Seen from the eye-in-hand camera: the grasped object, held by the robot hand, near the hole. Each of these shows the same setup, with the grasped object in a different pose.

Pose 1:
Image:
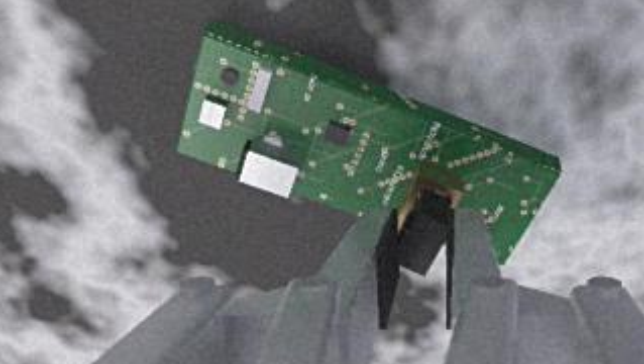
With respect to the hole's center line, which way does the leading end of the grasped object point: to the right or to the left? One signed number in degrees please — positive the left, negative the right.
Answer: -2
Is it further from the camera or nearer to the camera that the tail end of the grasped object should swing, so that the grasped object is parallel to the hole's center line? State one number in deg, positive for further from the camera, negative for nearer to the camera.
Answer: +8
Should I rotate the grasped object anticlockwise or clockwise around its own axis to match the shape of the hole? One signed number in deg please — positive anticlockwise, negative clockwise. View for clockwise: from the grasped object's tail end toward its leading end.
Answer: +3
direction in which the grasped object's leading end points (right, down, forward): [0.02, -0.49, 0.87]

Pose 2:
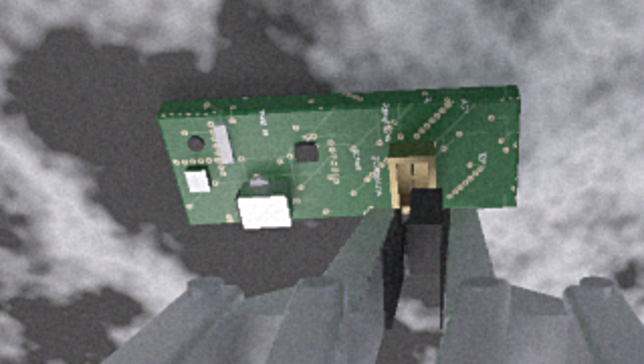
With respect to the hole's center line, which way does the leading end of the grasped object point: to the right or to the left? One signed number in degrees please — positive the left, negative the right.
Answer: -4
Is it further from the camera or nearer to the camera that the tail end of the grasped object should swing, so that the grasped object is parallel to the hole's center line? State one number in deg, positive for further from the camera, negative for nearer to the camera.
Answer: 0
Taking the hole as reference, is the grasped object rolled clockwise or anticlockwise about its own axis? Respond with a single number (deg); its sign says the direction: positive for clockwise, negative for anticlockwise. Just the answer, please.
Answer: +1
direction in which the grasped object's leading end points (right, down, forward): [0.00, -0.61, 0.79]

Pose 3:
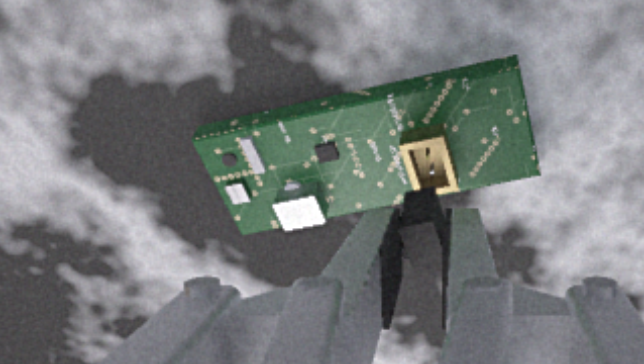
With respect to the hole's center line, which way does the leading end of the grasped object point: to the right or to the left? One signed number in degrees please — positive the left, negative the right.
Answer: 0
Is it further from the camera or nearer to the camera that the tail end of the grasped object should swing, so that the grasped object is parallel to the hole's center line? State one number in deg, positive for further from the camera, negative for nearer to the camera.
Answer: 0
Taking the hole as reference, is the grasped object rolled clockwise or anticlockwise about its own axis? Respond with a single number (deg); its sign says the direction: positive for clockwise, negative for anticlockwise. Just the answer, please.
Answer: 0
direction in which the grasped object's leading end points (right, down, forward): [0.00, -0.61, 0.79]

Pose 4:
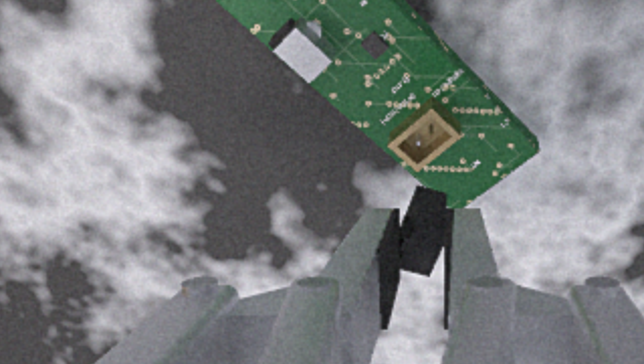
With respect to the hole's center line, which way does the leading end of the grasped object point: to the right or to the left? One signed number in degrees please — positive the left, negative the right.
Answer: +2
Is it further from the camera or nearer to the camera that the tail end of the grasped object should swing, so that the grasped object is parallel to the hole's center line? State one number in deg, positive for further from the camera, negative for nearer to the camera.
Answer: -2
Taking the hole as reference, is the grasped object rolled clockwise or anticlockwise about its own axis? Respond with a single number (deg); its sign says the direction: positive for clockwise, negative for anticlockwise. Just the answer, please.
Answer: -27
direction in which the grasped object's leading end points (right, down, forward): [-0.03, -0.64, 0.77]

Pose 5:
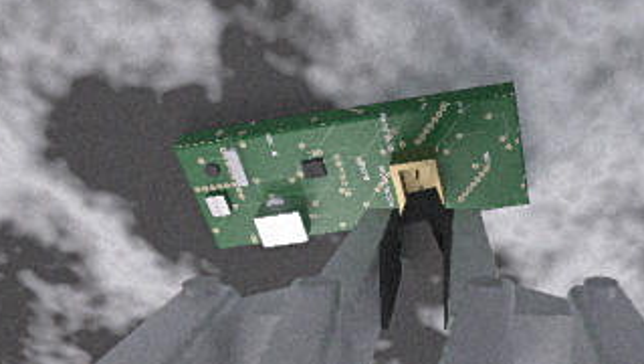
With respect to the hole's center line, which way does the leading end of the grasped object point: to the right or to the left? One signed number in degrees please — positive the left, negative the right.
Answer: -6
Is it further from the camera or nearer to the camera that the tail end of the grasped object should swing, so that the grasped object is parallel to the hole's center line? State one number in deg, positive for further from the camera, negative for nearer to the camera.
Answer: -1
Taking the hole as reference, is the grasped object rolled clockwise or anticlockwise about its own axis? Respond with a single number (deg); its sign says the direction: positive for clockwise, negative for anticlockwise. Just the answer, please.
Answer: -9
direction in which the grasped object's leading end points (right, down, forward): [0.10, -0.59, 0.80]

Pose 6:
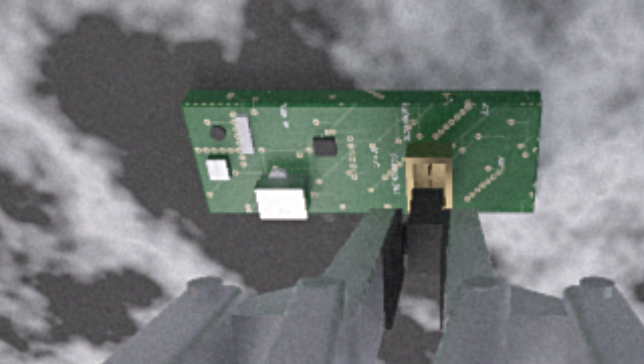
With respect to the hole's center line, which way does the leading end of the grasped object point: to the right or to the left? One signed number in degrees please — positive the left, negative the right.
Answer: 0
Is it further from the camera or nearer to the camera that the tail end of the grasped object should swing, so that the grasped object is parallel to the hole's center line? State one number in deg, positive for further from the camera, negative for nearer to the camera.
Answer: 0
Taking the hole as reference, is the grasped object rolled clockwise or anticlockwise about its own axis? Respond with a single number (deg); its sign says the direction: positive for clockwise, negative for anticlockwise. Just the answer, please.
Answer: 0
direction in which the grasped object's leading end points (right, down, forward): [0.00, -0.61, 0.79]

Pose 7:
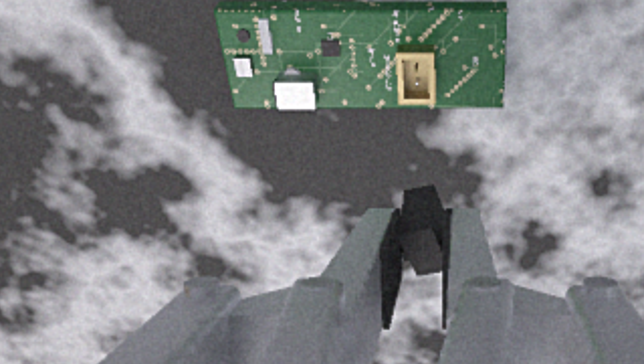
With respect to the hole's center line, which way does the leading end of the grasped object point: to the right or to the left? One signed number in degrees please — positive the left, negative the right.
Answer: +1
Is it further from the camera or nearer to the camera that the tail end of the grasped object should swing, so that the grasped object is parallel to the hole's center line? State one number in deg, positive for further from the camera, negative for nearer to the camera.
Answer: -9
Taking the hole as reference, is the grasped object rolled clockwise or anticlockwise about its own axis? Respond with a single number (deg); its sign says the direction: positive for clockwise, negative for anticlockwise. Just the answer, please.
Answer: -16
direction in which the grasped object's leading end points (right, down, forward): [0.01, -0.72, 0.69]
